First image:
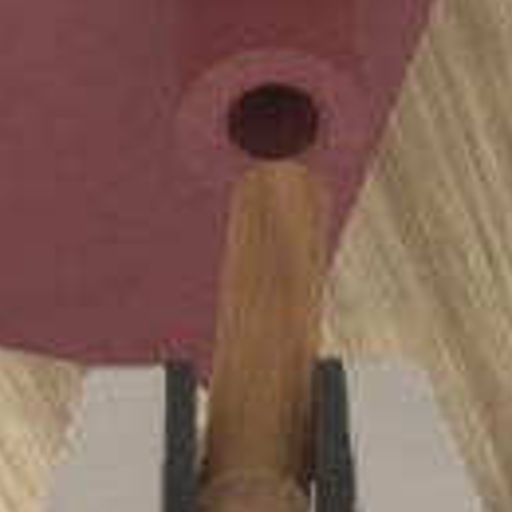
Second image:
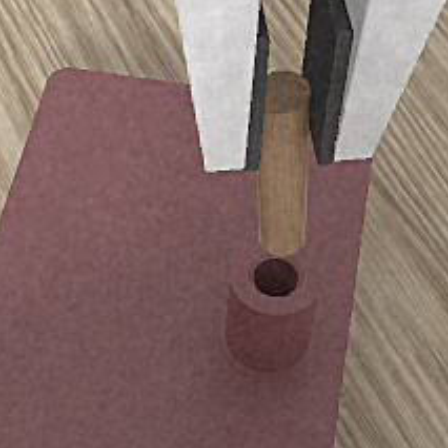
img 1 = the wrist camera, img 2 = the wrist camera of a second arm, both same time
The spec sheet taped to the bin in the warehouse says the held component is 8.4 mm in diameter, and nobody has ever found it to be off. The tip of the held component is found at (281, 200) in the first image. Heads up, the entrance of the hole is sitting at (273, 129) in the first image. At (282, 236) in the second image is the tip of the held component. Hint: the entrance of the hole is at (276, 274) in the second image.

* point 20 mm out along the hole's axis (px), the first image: (281, 265)
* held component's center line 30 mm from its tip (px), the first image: (259, 437)
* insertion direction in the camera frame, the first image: [-0.03, -0.57, 0.82]
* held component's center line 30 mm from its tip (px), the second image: (281, 126)
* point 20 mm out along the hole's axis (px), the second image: (285, 211)
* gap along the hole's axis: 11.7 mm
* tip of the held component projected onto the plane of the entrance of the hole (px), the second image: (277, 271)
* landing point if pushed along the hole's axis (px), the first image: (276, 123)
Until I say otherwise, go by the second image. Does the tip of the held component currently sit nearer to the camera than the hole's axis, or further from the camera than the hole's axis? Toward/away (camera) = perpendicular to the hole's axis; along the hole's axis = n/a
further
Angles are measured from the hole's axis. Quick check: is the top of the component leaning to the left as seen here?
Yes.
